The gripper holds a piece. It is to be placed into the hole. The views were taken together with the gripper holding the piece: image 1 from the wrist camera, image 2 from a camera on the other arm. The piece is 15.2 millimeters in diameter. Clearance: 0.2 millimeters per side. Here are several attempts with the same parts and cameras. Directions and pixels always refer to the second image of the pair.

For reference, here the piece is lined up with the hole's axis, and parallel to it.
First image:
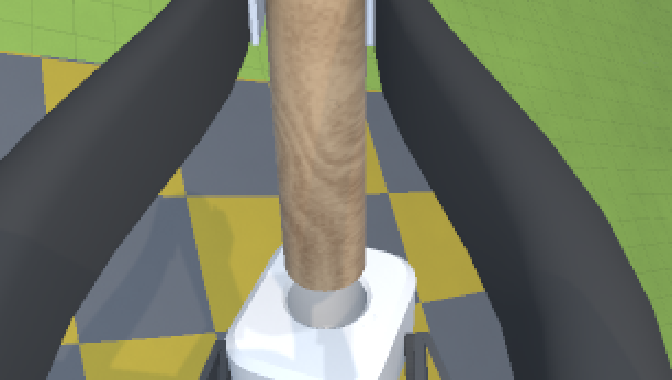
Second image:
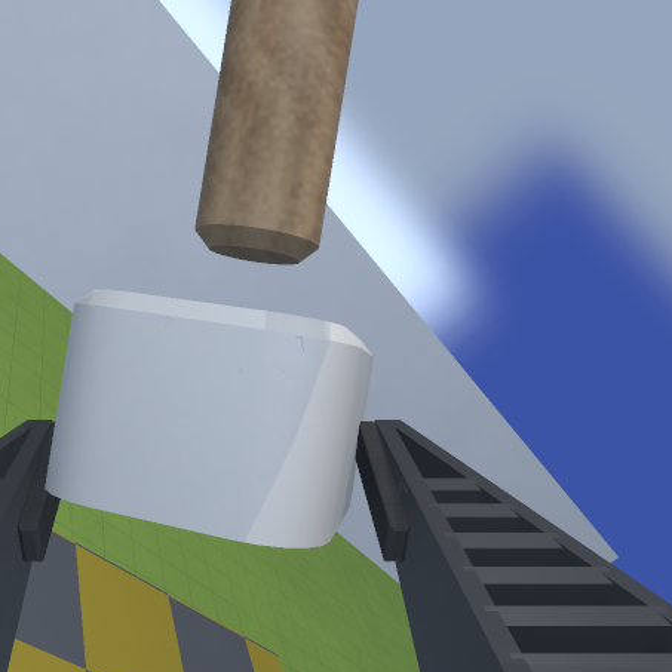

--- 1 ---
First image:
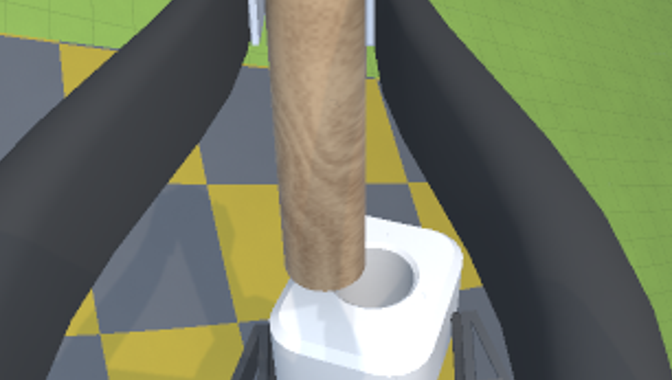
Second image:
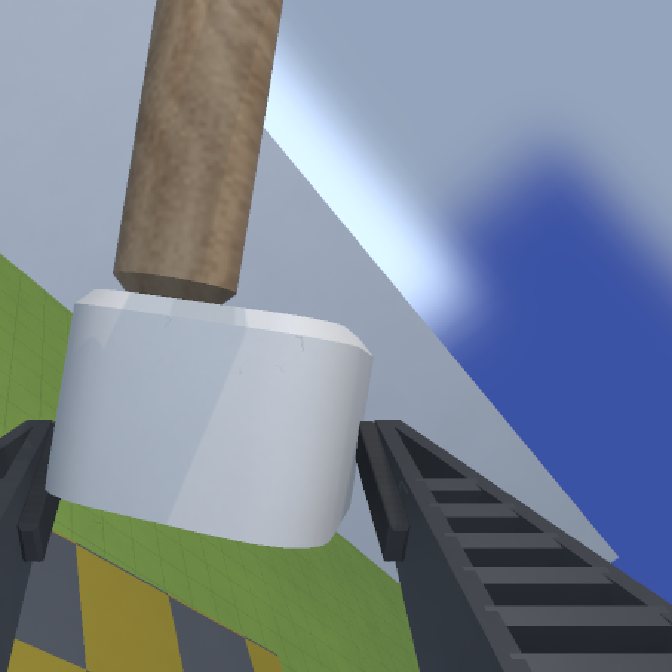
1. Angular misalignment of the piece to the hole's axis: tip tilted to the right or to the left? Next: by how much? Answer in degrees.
0°
